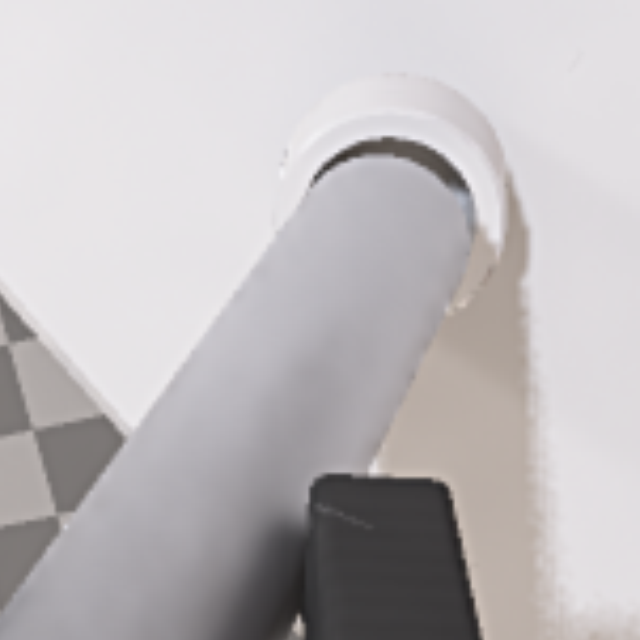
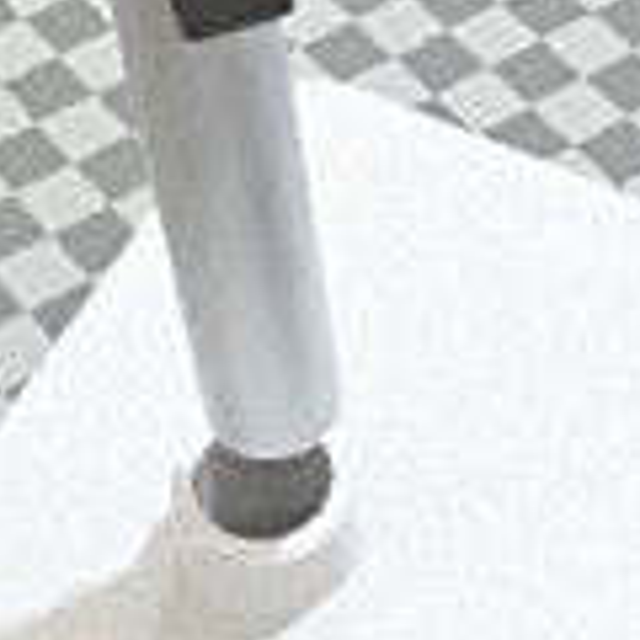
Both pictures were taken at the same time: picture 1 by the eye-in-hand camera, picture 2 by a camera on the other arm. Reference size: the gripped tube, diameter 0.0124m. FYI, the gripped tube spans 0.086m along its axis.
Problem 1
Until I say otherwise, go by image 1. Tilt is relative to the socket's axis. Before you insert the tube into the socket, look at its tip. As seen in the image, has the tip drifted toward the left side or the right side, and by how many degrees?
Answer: The right side, 7 degrees

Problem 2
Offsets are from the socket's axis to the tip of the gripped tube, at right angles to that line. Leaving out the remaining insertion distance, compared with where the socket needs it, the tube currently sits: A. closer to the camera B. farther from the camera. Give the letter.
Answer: A

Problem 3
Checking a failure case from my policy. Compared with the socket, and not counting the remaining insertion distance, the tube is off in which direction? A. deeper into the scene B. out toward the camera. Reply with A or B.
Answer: B
